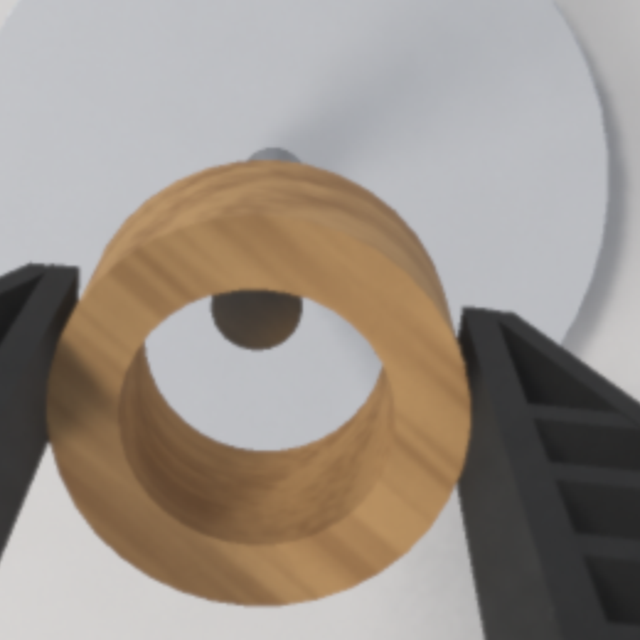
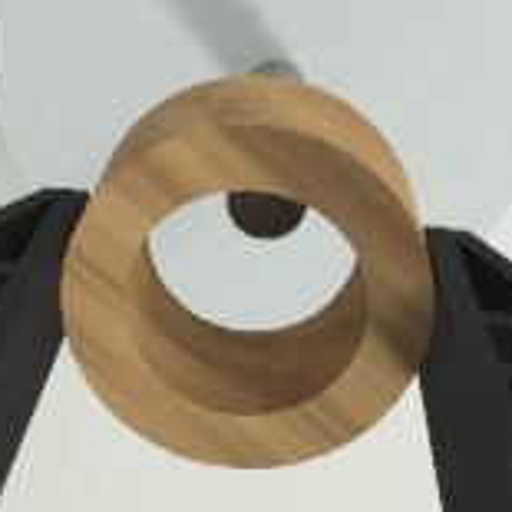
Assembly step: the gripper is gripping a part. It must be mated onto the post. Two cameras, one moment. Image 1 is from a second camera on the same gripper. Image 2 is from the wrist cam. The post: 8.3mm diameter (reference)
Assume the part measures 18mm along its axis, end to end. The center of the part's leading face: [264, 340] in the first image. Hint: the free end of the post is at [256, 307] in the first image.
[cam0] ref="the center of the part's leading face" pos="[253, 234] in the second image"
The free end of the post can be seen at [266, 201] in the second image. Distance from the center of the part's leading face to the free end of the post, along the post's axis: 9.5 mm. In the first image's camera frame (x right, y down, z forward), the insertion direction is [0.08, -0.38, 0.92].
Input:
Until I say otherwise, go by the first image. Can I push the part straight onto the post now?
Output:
Yes. It's lined up and straight, so push it straight on.
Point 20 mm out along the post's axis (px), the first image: [246, 387]
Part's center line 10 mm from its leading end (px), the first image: [259, 383]
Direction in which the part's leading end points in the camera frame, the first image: [0.08, -0.38, 0.92]
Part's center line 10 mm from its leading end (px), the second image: [249, 273]
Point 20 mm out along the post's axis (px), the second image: [260, 273]
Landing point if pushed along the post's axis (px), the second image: [256, 203]
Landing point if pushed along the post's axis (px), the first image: [268, 305]
